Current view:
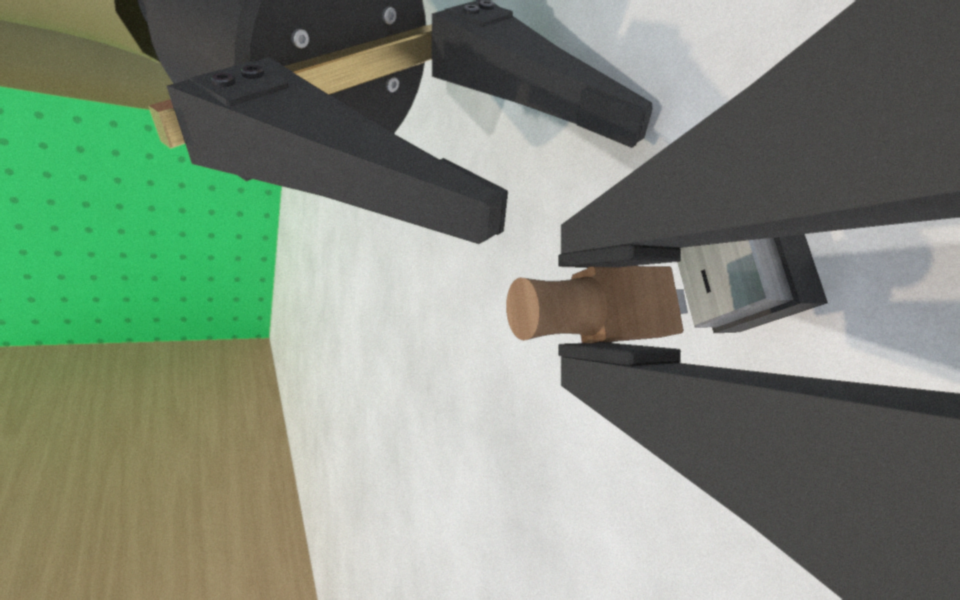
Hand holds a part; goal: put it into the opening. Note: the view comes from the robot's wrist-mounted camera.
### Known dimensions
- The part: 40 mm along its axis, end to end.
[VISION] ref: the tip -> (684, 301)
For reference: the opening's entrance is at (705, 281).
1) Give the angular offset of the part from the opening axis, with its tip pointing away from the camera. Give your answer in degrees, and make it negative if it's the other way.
1.5

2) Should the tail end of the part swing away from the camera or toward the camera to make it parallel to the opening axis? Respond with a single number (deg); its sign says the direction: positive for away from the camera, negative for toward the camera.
1.5

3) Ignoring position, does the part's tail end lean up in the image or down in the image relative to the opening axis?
down

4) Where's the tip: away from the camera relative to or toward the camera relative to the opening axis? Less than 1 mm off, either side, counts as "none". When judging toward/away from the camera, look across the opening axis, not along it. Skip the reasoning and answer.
toward

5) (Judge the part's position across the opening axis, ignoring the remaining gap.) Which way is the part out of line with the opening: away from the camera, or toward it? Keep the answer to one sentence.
It is out of line toward the camera.

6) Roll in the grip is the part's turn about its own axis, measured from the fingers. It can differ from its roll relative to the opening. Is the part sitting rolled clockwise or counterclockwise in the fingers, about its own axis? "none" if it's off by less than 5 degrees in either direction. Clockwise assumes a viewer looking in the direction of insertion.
counterclockwise

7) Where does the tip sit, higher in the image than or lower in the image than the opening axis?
lower

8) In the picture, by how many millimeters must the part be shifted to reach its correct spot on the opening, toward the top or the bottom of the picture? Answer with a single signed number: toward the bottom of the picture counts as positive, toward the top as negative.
-4 mm

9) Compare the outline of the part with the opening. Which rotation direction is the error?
Clockwise

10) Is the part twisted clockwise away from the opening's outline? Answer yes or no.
Yes

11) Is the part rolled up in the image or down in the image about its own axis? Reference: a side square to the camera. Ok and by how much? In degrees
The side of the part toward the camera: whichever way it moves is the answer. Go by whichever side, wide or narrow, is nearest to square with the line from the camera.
up, 10.1 degrees
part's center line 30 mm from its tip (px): (567, 306)
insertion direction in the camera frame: [0.89, -0.01, 0.46]
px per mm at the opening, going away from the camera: 3.7
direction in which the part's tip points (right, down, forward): [0.88, -0.03, 0.48]
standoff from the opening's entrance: 11 mm
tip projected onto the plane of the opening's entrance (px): (720, 301)
